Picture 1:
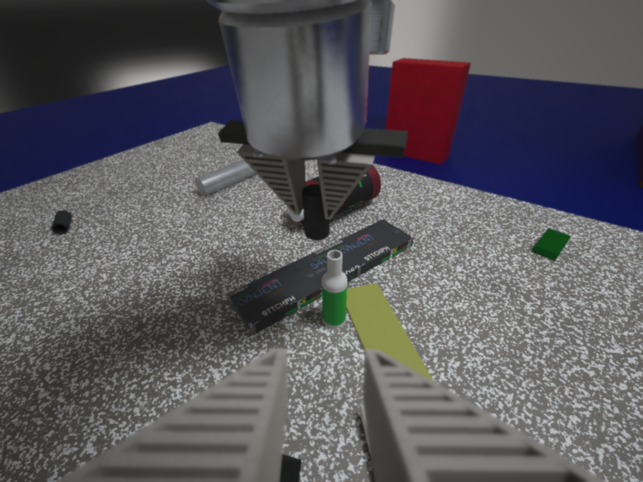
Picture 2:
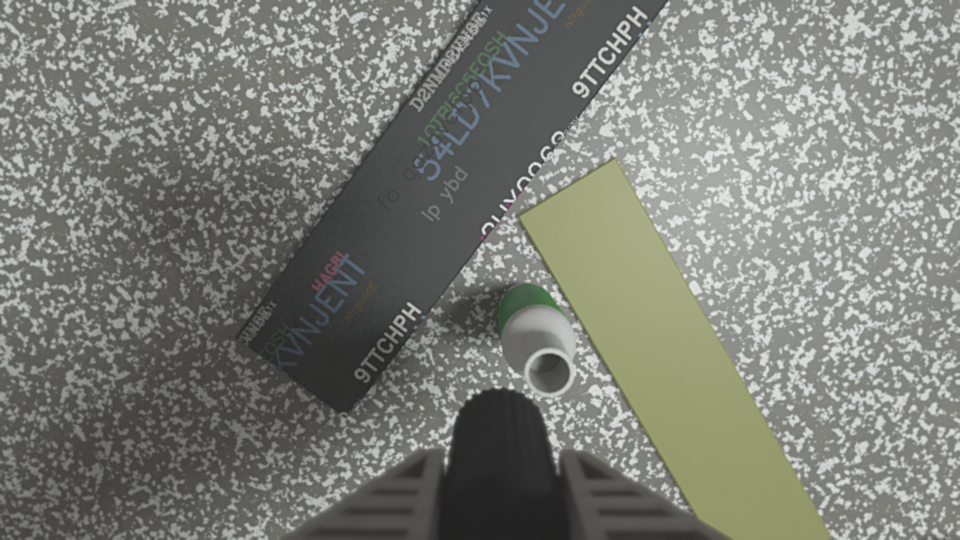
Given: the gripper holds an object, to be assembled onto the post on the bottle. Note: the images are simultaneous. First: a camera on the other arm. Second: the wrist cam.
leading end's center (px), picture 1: [317, 233]
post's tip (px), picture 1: [334, 254]
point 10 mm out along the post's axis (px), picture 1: [334, 243]
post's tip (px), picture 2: [549, 373]
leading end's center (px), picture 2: [499, 431]
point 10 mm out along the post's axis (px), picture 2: [555, 389]
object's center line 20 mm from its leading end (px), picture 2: [501, 490]
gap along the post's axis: 19.4 mm
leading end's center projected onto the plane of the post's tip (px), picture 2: [497, 393]
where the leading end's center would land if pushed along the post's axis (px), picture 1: [318, 256]

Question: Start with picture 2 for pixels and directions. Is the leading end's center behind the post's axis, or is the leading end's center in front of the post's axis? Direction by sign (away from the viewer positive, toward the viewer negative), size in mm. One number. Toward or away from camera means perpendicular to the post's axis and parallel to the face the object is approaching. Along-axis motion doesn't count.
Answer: 2.2

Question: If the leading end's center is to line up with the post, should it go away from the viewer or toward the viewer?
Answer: toward

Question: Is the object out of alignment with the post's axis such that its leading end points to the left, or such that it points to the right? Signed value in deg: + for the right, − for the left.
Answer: 0.2

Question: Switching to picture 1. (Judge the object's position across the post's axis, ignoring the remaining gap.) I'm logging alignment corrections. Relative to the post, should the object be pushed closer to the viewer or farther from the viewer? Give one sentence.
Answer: It should be pushed farther from the viewer.

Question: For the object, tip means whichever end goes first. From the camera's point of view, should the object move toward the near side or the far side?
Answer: Toward the far side.
